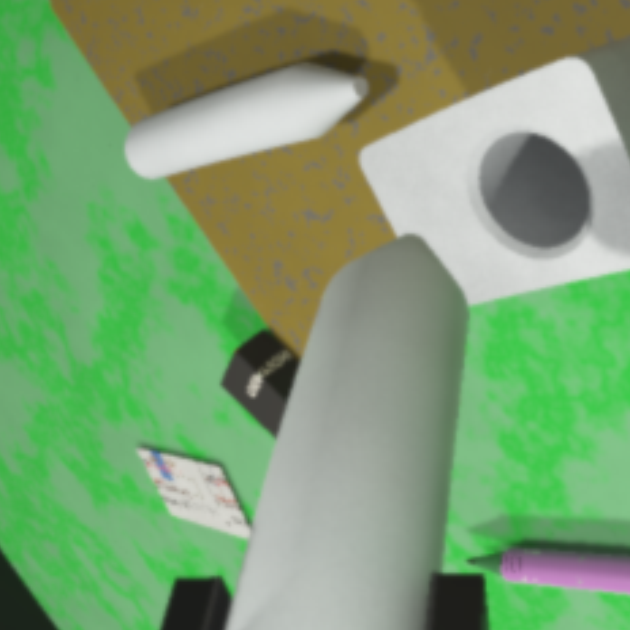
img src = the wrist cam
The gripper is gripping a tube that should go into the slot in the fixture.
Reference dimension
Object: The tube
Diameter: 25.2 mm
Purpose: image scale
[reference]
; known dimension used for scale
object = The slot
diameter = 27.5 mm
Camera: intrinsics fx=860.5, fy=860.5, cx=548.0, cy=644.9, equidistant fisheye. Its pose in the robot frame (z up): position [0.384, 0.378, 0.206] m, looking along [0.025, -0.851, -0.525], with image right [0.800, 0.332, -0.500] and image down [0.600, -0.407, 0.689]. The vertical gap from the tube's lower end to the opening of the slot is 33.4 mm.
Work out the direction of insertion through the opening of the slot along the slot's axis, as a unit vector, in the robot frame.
[0.00, 0.00, -1.00]

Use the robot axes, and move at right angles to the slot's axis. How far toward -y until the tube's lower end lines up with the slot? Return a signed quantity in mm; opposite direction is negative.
-1.6

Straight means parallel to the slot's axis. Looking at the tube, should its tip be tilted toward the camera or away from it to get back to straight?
toward

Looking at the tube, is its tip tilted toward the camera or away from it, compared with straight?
away

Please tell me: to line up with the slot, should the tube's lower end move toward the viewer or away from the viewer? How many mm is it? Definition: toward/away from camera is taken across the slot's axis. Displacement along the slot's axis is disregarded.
3.9 mm toward

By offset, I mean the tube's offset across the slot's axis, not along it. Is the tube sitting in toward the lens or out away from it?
out

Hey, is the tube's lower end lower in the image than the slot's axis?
no

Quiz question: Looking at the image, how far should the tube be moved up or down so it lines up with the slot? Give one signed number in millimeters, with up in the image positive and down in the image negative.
-3.6 mm

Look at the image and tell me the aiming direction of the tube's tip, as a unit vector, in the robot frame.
[-0.49, -0.13, -0.86]
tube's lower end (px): (410, 247)
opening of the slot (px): (527, 194)
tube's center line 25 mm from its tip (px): (393, 322)
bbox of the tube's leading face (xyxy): [394, 233, 427, 261]
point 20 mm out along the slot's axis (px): (474, 228)
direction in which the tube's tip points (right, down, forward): [0.00, -0.84, 0.55]
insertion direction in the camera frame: [0.50, -0.69, 0.52]
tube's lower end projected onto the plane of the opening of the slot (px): (506, 187)
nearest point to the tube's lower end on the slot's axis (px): (433, 255)
